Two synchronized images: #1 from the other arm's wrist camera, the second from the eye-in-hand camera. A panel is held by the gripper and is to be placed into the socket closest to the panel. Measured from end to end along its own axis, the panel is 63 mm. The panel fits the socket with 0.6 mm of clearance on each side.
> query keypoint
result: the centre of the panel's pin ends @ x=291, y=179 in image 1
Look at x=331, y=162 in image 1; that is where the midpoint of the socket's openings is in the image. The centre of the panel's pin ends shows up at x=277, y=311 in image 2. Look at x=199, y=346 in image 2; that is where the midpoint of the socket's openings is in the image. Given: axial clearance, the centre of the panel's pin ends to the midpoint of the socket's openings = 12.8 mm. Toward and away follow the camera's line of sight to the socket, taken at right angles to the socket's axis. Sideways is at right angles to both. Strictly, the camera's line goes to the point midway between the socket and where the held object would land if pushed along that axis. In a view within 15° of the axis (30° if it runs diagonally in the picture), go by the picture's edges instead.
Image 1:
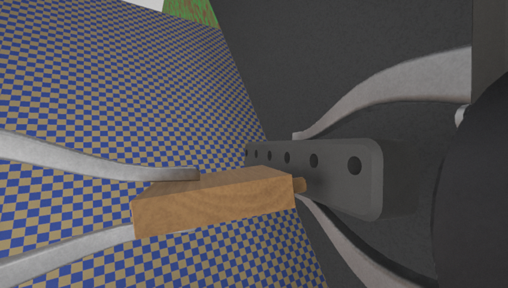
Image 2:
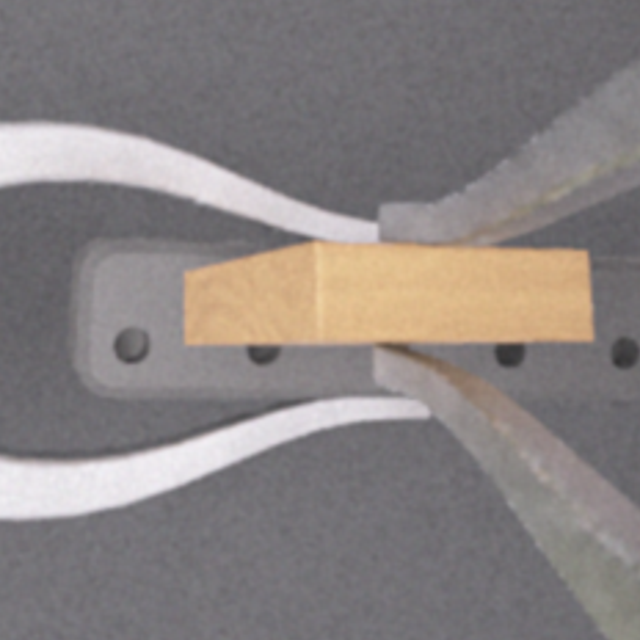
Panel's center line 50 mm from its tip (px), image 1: x=180, y=198
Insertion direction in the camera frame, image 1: [0.94, 0.02, 0.34]
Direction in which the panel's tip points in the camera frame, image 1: [0.97, -0.12, 0.23]
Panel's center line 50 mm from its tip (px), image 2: x=413, y=297
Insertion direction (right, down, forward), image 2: [-0.24, 0.02, 0.97]
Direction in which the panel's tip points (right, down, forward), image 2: [-0.35, 0.16, 0.92]
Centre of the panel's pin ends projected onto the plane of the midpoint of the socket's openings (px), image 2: x=259, y=304
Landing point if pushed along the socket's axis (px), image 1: x=314, y=178

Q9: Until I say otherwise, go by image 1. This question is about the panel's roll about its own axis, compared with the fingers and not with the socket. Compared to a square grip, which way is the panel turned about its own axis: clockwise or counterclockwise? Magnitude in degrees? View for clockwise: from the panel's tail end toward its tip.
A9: 0°

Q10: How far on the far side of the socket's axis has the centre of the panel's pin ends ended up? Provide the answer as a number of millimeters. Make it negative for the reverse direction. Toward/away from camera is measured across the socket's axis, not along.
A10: +13.0

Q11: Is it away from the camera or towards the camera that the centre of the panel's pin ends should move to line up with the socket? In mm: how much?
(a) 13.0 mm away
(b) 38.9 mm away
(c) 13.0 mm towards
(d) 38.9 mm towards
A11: c

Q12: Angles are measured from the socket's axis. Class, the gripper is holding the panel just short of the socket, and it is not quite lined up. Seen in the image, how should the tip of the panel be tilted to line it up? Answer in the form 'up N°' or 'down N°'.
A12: down 7°

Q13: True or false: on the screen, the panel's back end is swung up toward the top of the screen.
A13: False

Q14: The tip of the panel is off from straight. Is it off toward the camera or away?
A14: toward

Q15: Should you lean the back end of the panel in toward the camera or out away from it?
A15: toward

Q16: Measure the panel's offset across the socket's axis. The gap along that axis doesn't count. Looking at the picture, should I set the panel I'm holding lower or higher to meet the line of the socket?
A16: higher

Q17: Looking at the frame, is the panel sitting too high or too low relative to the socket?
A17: Too low

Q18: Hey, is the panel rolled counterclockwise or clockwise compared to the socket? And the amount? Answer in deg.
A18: Counterclockwise, 1°

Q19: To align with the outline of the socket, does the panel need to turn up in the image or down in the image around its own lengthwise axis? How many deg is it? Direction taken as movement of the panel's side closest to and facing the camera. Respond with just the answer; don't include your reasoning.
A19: Down, 1°

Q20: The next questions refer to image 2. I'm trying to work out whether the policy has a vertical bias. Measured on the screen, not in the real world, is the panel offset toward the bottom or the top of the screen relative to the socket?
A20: Top

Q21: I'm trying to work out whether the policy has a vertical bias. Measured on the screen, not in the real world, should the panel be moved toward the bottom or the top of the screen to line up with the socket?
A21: Bottom

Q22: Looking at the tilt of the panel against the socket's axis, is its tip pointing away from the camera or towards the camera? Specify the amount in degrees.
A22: Towards, 3°

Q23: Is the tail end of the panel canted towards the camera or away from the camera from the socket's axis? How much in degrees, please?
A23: Away, 3°

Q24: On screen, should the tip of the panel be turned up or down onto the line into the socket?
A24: up
